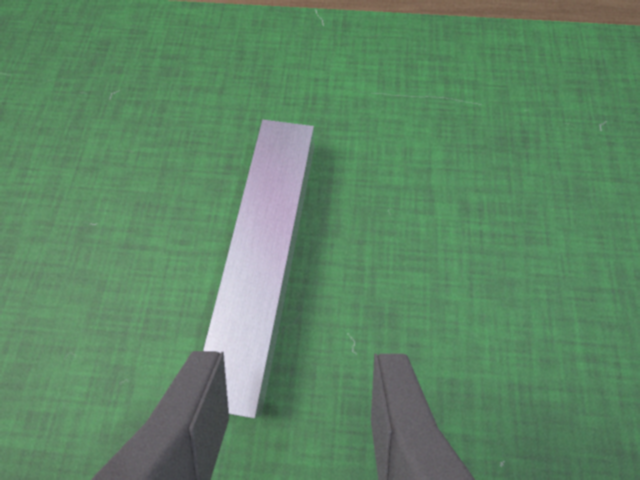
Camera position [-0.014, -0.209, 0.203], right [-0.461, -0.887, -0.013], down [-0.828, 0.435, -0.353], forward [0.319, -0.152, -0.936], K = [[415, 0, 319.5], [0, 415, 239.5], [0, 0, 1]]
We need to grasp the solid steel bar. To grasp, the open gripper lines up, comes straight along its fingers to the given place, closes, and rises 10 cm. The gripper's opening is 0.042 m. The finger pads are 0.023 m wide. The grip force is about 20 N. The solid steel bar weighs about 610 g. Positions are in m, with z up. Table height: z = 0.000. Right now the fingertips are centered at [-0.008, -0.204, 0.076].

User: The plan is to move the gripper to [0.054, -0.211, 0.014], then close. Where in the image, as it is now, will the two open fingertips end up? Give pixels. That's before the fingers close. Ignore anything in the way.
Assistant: [220, 258] and [307, 259]

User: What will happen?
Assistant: It's held firmly, and lifts cleanly.

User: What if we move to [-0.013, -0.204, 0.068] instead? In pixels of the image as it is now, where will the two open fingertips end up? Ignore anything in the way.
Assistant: [238, 400] and [376, 402]

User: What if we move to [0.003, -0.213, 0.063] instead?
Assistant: [249, 339] and [375, 340]

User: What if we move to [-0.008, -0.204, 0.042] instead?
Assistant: [247, 387] and [362, 389]
